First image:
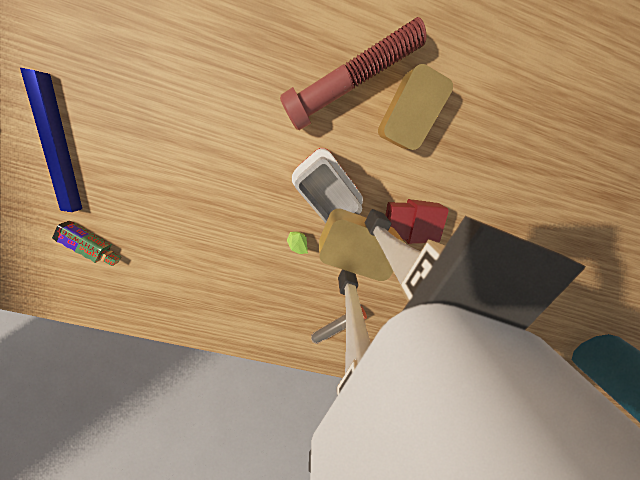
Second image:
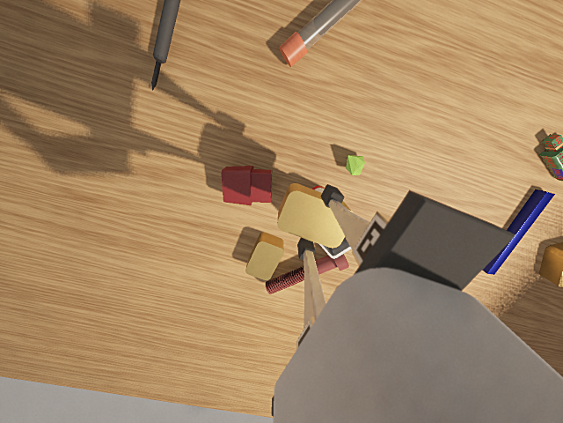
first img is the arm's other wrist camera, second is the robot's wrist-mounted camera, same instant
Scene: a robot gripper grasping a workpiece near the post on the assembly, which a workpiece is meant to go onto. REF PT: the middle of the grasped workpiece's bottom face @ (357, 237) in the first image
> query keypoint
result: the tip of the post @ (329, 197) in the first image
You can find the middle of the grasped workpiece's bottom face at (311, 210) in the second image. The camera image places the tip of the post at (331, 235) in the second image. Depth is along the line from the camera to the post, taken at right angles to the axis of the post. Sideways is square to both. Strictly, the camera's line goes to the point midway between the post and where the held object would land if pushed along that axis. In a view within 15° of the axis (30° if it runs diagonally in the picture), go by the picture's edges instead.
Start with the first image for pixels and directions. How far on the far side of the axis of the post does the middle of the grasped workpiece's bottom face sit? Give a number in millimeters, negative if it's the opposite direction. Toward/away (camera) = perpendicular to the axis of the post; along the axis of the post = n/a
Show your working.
The first image: leading end at (357, 237), post at (329, 197)
The second image: leading end at (311, 210), post at (331, 235)
Let g be the gap along the axis, d the offset away from the first image's camera, and s the offset to the right in the first image
s ≈ 10.1 mm
In the first image it looks 28.6 mm out along the axis: 0.24 g + 0.96 d - 0.14 s = 28.6
In the second image it looks -22.5 mm out along the axis: 0.55 g - 0.83 d - 0.12 s = -22.5
Solving: g = 6.2 mm, d = 29.7 mm
=> 29.7
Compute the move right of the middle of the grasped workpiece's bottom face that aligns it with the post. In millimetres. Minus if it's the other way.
-10.1
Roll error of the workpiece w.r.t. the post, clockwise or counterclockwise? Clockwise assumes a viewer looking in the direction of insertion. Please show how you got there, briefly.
Across its leading end, its midline runs from (324, 226) to (388, 248)
Matched to the post, that would run from (336, 211) to (376, 261)
So it's rolled about 30° counterclockwise
=> counterclockwise
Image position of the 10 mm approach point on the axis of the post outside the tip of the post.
(329, 201)
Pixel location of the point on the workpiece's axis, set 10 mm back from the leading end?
(360, 244)
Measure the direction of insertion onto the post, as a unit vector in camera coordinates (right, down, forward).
[0.00, -0.41, 0.91]
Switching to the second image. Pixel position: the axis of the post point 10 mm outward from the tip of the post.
(334, 242)
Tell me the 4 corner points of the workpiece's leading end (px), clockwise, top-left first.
(290, 180), (349, 203), (331, 236), (275, 216)
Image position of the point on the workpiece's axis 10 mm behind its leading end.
(313, 215)
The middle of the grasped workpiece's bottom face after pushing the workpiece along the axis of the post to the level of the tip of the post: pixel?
(310, 206)
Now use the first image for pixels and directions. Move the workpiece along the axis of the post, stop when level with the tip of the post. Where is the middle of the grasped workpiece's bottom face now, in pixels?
(356, 234)
